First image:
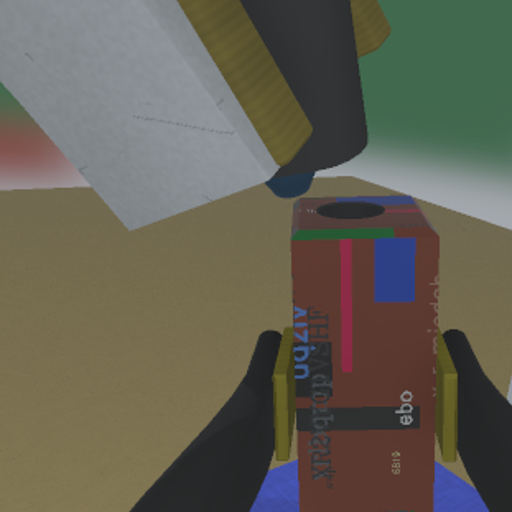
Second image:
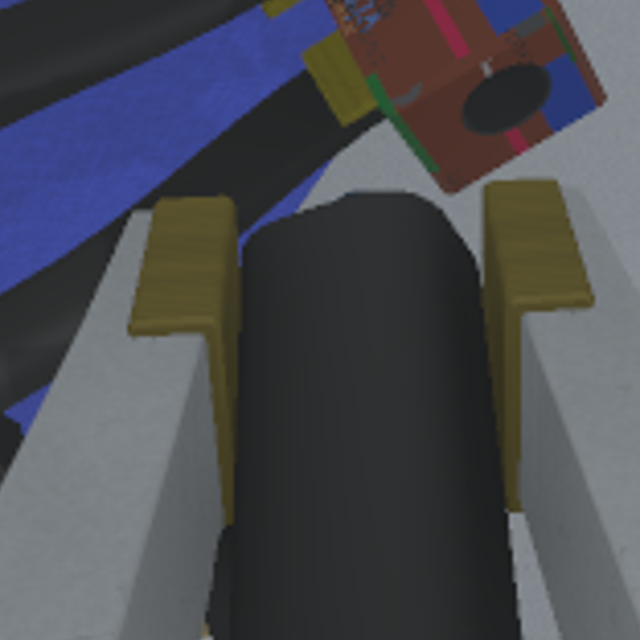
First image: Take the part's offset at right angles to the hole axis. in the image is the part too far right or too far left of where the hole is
too far left

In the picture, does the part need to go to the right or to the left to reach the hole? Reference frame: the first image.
It needs to go to the right.

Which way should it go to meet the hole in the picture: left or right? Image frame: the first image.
Right

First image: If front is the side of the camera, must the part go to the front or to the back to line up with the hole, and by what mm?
To the back, 20 mm.

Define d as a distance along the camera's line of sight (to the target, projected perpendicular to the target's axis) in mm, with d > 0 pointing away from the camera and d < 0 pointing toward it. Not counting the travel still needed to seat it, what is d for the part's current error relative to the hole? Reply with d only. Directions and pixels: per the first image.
-20

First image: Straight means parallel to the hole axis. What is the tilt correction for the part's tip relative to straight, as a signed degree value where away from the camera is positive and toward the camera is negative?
-17°

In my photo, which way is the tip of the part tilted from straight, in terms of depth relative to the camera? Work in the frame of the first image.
Away from the camera

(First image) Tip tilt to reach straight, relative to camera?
17° toward the camera.

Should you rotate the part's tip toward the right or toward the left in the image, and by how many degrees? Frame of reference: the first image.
Toward the left, 8°

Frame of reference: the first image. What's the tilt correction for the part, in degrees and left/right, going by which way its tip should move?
8° left
